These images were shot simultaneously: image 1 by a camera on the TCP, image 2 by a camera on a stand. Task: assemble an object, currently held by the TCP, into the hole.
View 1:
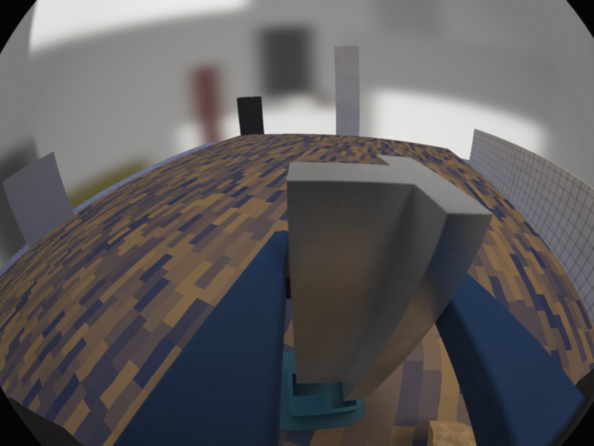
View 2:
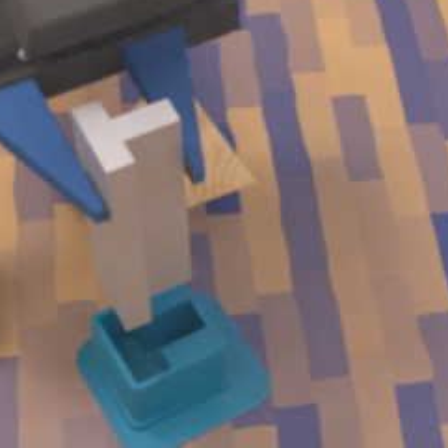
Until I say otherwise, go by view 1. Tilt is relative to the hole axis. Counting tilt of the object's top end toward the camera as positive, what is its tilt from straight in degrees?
-1.6°

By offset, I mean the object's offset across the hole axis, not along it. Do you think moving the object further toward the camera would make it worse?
Yes

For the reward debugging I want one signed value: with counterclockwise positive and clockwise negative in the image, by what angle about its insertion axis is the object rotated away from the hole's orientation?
-3.1°

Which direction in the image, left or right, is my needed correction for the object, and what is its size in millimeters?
Left, 2.4 mm

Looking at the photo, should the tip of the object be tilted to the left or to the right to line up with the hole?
To the right.

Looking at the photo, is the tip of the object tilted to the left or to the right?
To the left.

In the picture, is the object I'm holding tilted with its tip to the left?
Yes
